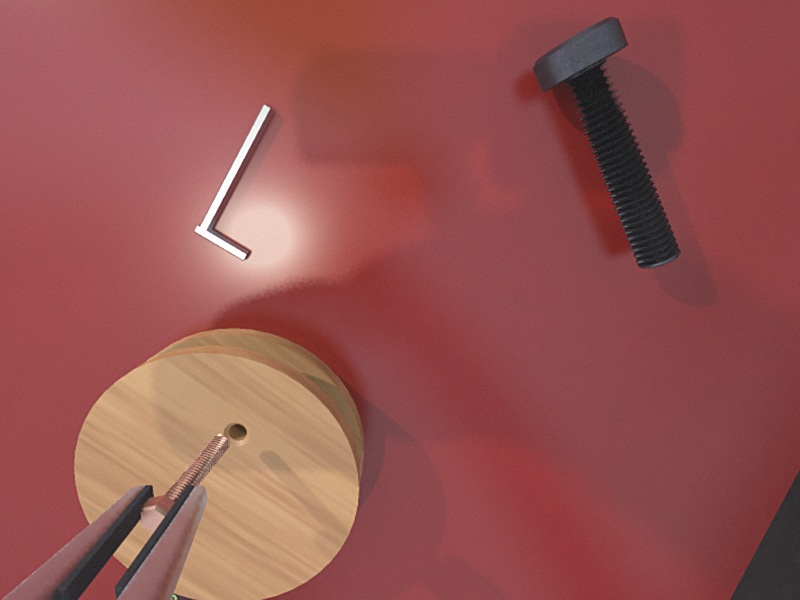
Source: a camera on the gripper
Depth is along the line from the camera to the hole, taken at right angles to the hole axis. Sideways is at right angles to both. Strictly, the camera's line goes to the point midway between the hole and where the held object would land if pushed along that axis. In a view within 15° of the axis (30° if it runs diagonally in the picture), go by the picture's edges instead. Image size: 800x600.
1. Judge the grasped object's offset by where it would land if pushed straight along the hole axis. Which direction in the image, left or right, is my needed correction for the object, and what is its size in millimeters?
Right, 2.2 mm
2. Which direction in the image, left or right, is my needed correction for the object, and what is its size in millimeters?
Right, 2.2 mm
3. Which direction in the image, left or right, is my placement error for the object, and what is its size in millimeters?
Left, 2.2 mm
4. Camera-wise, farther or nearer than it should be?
Nearer
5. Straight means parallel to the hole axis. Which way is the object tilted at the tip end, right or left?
Right
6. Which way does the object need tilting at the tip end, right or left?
Left
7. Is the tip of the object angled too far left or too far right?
Too far right
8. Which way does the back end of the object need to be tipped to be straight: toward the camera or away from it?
The back end needs to be tipped toward the camera.
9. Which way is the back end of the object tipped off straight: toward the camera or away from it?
The back end is tipped away from the camera.
